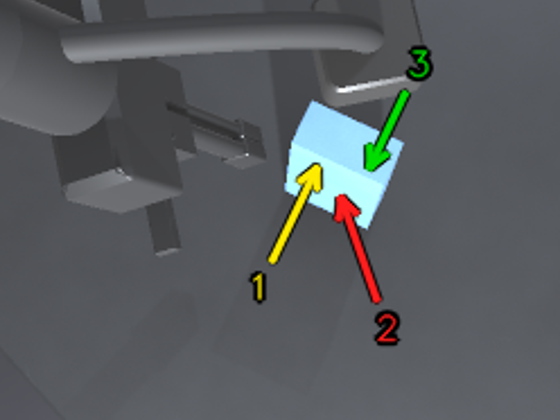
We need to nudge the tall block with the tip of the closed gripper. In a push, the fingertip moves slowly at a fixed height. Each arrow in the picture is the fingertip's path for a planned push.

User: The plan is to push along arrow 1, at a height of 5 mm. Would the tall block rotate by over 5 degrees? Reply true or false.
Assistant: true
